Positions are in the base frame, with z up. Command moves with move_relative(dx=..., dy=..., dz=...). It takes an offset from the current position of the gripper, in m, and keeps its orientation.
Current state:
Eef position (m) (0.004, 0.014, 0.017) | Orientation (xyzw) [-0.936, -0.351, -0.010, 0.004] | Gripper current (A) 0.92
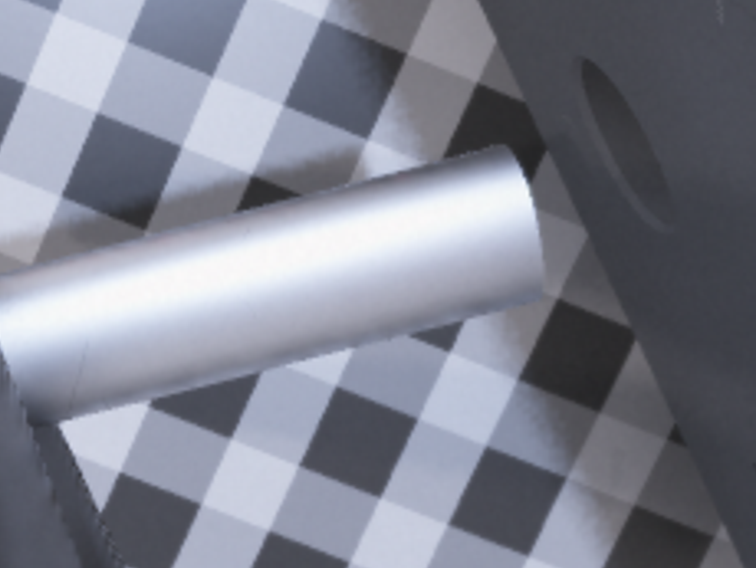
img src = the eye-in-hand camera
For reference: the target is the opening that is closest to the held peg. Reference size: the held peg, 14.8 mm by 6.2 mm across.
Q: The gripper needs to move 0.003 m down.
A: move_relative(dx=0.000, dy=0.000, dz=-0.003)
